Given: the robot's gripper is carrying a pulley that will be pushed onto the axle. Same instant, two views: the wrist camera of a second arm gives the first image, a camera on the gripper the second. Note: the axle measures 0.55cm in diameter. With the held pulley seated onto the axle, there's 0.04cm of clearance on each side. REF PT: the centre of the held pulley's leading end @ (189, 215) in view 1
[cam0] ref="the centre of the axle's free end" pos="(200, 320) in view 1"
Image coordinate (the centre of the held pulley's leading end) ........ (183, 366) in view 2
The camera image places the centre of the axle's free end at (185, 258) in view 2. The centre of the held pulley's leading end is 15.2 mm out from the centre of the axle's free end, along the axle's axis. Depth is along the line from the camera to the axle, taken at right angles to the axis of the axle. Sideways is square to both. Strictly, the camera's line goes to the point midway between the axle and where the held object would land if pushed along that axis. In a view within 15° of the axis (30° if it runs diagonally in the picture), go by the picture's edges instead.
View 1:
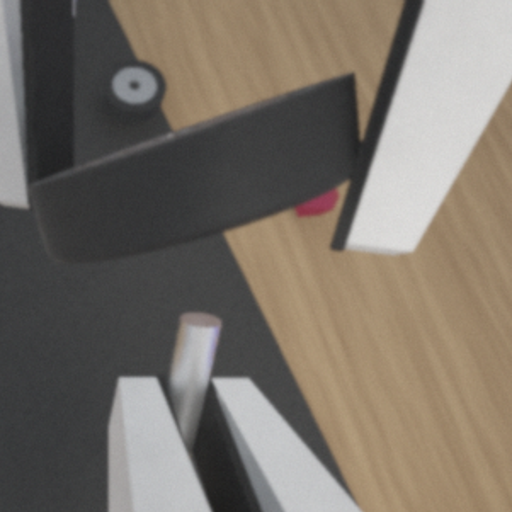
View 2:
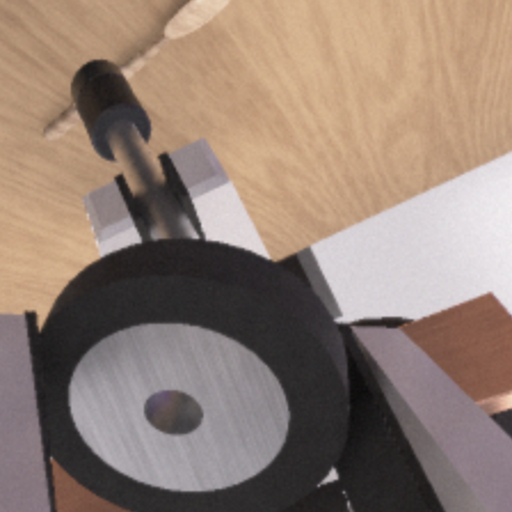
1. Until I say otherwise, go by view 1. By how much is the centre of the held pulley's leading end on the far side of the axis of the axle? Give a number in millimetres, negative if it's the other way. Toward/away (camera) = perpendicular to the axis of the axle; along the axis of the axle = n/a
-6

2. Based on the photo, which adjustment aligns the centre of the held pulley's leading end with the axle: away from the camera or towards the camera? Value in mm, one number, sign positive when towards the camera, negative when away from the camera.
-6

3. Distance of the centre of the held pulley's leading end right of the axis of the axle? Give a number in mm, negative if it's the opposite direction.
-4

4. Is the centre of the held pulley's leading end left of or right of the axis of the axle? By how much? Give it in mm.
left, 4 mm

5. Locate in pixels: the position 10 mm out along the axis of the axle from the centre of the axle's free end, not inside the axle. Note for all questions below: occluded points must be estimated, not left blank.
(215, 248)

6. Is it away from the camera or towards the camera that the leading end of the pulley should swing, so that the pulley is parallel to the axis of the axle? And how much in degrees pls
away, 2°

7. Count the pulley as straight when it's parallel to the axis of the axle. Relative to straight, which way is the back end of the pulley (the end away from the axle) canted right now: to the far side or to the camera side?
Far side

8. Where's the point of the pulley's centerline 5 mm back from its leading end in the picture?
(181, 172)

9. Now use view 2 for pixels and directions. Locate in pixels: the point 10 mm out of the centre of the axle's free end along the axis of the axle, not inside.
(205, 298)

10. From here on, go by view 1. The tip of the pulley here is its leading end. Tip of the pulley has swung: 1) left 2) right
2

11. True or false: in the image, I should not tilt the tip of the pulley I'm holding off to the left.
False

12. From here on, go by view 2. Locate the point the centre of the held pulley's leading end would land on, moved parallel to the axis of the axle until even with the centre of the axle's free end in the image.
(156, 300)

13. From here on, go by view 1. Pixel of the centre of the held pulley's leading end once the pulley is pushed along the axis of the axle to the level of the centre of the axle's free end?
(169, 332)

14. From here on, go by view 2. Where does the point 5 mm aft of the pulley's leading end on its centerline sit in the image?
(178, 390)

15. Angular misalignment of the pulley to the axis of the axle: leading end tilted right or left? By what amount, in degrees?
right, 19°

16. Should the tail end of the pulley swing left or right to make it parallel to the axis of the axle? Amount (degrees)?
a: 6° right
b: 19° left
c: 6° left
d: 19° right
d
